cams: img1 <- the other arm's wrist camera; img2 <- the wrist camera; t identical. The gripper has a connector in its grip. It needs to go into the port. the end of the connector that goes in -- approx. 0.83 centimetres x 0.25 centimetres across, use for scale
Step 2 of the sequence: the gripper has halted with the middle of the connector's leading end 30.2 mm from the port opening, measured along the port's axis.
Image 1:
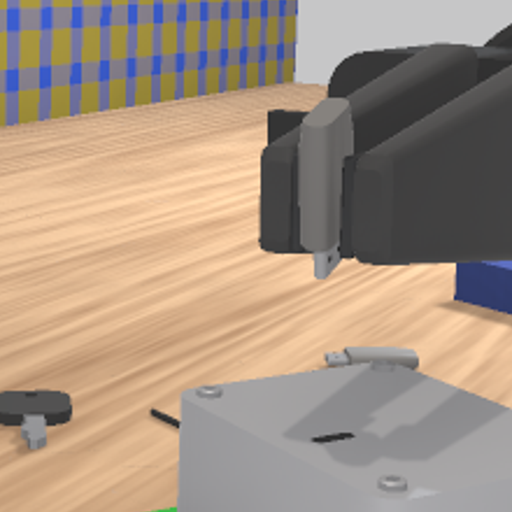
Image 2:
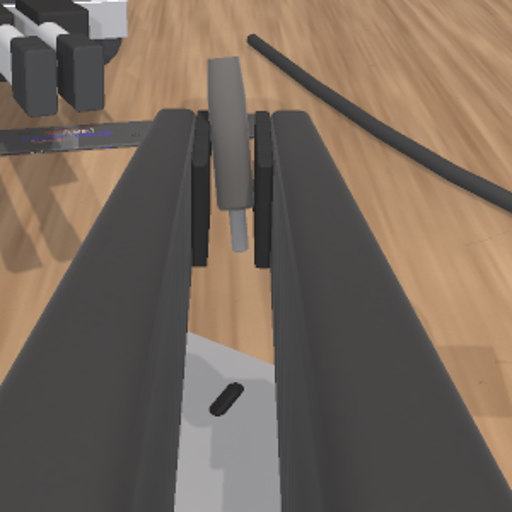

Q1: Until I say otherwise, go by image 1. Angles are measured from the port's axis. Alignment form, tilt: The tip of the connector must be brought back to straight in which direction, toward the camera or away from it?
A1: The tip must be brought back 20° toward the camera.
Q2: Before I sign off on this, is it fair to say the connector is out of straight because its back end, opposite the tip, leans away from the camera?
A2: No
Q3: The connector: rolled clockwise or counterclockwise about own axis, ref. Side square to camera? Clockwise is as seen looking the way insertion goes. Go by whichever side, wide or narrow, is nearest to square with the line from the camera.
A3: Clockwise
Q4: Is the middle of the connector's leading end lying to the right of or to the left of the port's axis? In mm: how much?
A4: Left, 2 mm
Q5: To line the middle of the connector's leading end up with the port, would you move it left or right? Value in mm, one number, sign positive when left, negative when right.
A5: -2
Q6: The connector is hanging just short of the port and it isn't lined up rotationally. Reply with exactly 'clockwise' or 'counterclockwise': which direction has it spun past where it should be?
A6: counterclockwise
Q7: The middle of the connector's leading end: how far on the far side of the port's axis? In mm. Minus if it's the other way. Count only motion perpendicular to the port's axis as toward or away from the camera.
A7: 1
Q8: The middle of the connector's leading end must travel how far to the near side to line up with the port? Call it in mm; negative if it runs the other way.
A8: 1
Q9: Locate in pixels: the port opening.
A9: [333, 437]
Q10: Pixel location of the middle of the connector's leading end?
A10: [328, 268]
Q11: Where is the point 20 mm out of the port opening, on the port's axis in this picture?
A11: [338, 327]
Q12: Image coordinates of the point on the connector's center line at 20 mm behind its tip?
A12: [326, 167]
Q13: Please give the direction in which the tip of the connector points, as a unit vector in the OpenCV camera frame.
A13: [0.03, 0.88, 0.47]
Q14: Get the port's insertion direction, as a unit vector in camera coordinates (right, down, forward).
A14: [-0.04, 0.99, 0.14]
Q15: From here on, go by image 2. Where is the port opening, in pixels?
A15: [226, 398]
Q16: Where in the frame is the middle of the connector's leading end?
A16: [240, 246]
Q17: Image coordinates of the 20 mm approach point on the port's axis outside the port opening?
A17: [226, 301]
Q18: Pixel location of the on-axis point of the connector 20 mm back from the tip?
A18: [229, 122]
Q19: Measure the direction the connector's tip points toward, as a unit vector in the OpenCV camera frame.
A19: [0.09, 1.00, 0.02]
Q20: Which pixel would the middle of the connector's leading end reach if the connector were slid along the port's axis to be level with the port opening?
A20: [240, 397]
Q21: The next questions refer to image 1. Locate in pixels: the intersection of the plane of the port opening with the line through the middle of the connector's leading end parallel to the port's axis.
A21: [320, 436]
